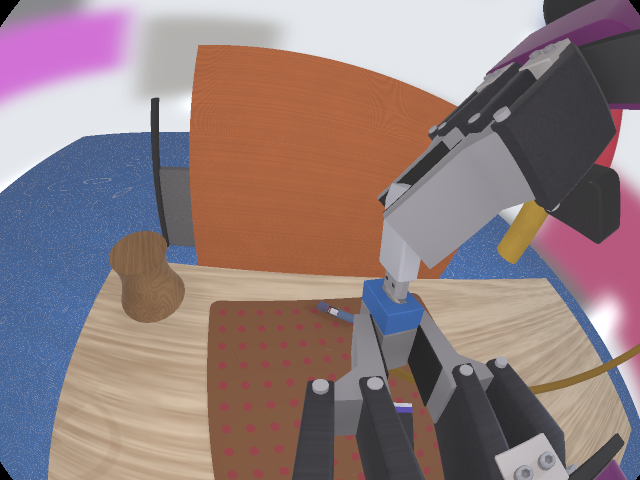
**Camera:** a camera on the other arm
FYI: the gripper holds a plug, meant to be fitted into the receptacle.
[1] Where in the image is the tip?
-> [393, 289]
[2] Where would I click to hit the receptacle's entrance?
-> [392, 293]
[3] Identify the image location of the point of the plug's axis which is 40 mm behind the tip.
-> [407, 190]
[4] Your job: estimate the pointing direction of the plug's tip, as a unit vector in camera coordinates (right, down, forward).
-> [-0.02, 0.92, 0.39]
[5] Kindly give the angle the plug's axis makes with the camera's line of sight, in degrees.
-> 58°
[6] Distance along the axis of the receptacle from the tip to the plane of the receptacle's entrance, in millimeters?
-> 1.7 mm
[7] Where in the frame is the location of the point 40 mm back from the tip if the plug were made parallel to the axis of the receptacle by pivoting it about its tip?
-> [407, 190]
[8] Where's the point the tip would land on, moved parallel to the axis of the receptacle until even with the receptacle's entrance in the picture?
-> [392, 293]
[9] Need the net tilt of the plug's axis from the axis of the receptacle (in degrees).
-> 0°
